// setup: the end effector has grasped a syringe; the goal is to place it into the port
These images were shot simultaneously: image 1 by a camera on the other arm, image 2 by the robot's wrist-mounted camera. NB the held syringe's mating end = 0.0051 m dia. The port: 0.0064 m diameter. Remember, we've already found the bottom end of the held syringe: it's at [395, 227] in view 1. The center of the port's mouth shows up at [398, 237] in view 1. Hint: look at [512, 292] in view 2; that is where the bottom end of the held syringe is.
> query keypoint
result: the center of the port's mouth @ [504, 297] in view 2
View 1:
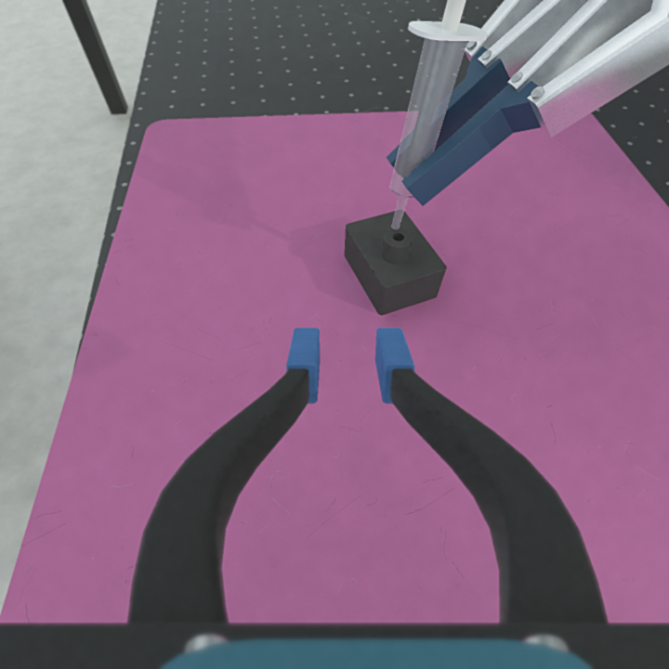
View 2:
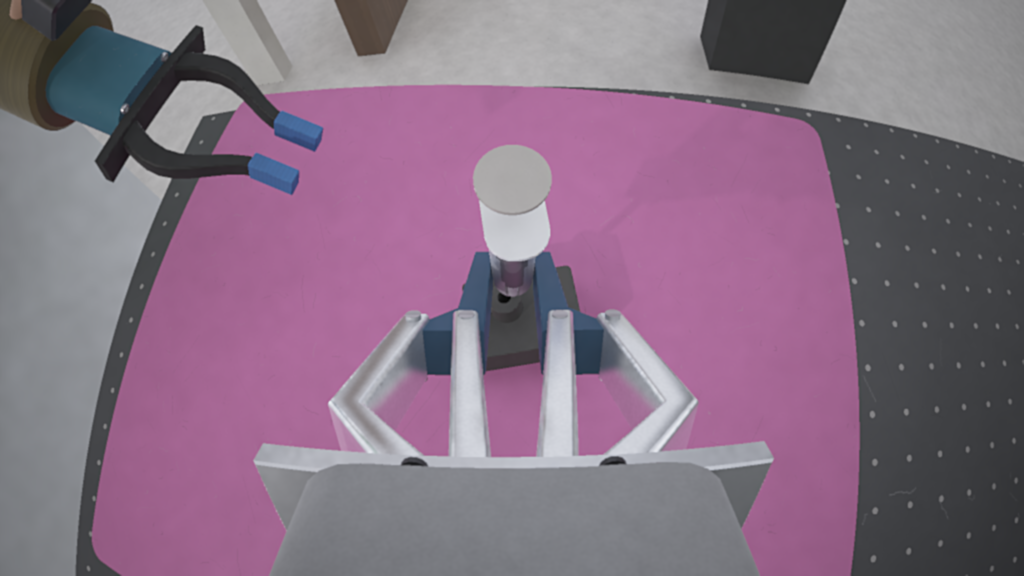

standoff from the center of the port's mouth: 3.1 mm
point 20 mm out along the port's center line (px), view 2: [498, 278]
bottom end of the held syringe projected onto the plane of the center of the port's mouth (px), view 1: [394, 231]
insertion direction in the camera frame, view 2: [0.09, 0.40, 0.91]
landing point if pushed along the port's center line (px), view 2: [513, 295]
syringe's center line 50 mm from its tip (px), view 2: [512, 253]
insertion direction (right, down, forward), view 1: [-0.01, 0.56, 0.83]

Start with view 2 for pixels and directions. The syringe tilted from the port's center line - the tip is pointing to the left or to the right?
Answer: left

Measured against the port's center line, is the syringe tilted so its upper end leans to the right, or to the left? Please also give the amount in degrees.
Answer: right, 3°

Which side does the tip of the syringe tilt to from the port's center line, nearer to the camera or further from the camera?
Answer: further

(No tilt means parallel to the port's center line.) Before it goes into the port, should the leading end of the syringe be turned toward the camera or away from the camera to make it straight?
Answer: toward
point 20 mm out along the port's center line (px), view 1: [403, 206]

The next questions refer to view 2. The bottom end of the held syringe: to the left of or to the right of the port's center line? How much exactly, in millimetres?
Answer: right, 4.4 mm

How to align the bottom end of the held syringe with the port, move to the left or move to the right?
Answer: left
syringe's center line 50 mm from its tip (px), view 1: [420, 133]
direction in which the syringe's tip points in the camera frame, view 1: [-0.12, 0.65, 0.75]
